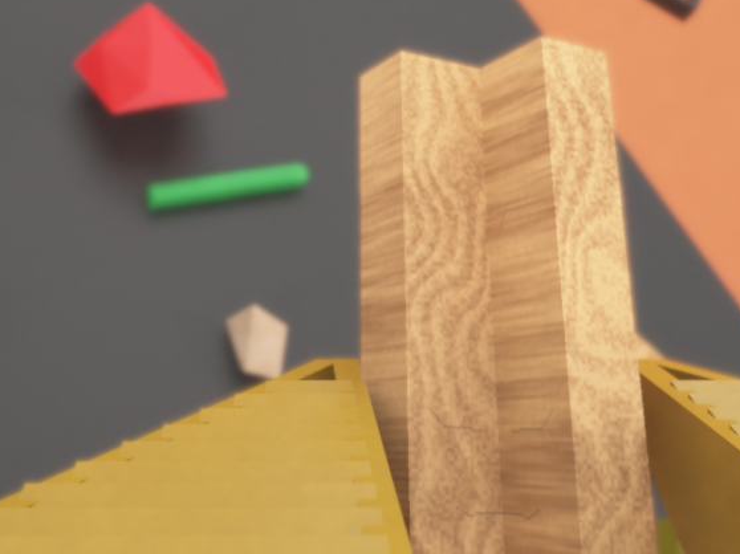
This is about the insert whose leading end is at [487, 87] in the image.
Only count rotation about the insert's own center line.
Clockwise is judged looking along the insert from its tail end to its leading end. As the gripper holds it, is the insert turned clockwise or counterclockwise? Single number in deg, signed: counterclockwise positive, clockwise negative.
-26

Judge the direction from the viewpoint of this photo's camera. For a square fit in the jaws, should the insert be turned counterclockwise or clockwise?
Counterclockwise

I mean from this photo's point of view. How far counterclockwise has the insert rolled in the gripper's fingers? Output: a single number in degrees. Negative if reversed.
-26
